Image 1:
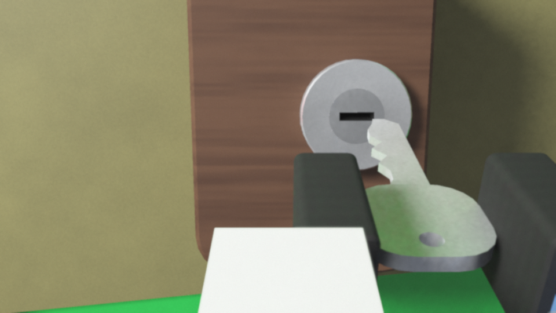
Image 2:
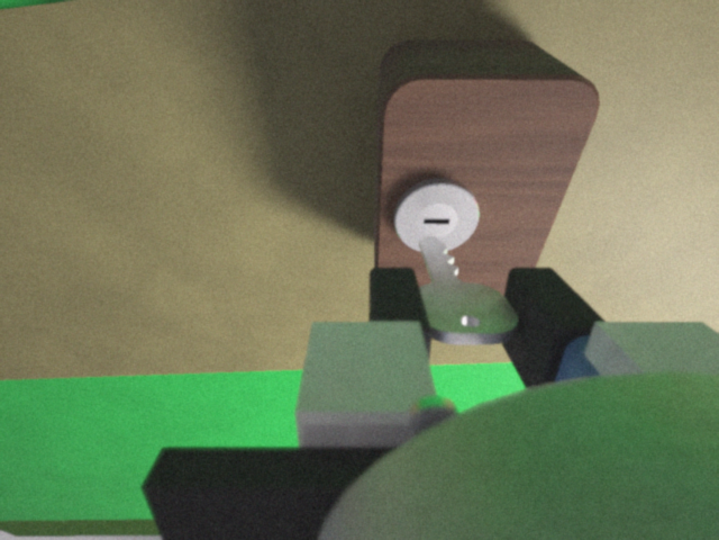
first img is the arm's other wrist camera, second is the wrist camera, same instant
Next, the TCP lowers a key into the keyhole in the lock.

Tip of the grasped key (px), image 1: (377, 122)
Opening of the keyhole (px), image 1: (356, 116)
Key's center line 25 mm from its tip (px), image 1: (397, 170)
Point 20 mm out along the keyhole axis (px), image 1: (371, 128)
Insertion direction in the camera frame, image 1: [-0.02, -0.21, 0.98]
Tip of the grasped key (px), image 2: (430, 239)
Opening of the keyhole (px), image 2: (436, 221)
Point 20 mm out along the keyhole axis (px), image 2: (444, 256)
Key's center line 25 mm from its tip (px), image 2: (445, 272)
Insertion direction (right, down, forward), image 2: [0.02, -0.66, 0.75]
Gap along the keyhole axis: 10.8 mm
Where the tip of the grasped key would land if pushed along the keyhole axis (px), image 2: (427, 221)
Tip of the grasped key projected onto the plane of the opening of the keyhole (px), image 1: (369, 116)

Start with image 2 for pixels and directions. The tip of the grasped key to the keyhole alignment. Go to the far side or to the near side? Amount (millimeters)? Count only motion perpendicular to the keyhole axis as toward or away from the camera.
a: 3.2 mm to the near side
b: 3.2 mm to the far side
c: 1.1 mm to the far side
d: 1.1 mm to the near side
c

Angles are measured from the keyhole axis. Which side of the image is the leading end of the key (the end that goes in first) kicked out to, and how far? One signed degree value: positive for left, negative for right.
6°

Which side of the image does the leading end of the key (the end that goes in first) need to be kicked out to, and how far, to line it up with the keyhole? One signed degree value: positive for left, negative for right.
-6°

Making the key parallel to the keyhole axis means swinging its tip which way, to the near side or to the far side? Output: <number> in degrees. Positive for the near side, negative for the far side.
14

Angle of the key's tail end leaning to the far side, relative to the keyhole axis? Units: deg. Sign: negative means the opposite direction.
-14
